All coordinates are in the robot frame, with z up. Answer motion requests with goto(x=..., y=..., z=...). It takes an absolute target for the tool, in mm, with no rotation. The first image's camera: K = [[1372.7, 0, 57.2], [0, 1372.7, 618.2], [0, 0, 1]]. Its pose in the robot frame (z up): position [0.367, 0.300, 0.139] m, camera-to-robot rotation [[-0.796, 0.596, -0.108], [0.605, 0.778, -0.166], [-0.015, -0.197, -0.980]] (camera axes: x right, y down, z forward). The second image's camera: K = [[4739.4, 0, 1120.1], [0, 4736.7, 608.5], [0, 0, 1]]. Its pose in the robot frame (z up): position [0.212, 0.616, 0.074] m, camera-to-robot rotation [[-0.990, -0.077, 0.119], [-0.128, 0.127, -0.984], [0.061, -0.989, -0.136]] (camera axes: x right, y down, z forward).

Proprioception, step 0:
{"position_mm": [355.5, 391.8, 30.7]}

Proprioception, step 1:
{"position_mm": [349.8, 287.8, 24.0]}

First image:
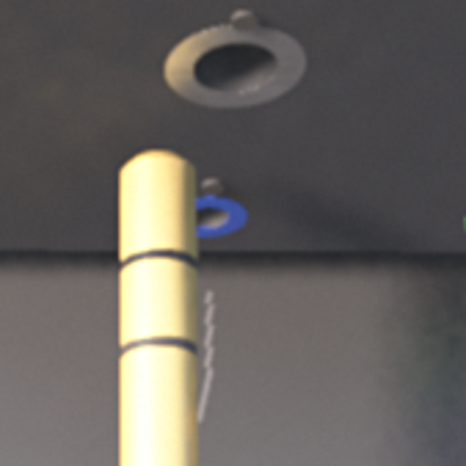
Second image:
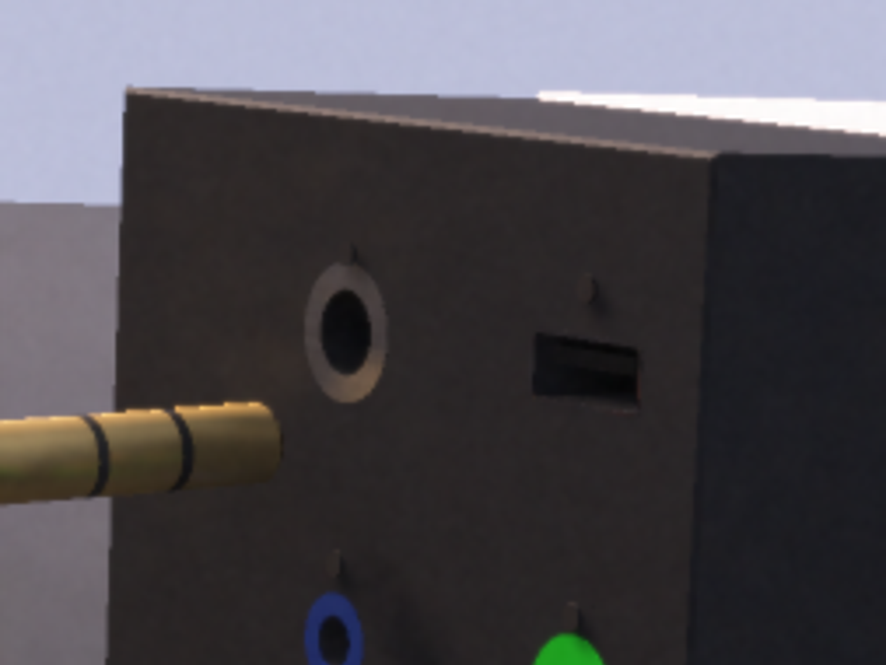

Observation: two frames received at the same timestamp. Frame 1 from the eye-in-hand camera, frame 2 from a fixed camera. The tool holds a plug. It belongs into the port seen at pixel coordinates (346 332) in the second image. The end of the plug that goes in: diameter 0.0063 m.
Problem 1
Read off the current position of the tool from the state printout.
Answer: [349.8, 287.8, 24.0]
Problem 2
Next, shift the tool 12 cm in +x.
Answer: goto(x=469.8, y=287.8, z=24.0)
